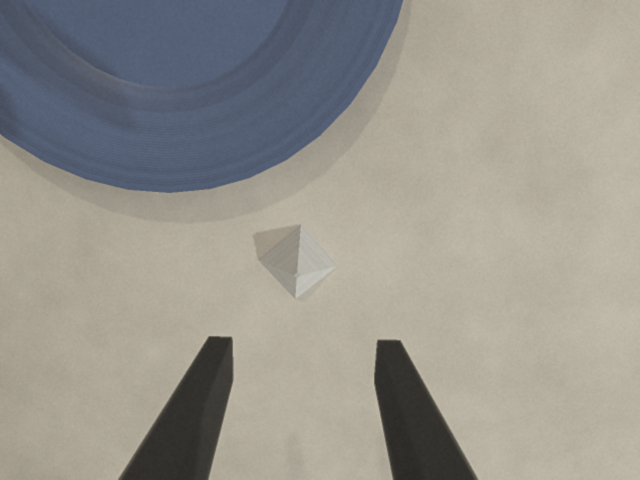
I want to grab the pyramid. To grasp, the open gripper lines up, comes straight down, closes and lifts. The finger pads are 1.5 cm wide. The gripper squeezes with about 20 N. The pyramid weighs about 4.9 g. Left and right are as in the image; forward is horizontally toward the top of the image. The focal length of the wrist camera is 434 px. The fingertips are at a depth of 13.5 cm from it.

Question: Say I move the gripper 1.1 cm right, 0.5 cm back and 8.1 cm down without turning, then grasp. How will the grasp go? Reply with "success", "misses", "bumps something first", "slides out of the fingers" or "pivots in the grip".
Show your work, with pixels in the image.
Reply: Open fingertips: (284, 273) and (373, 276)
Their height above the table: 1.1 cm
Way in: a finger hits the pyramid at (283, 270).
Answer: bumps something first

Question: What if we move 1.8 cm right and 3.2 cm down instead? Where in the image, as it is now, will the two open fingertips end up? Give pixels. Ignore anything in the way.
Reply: (294, 310) and (409, 312)

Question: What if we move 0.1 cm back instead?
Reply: (233, 359) and (375, 361)
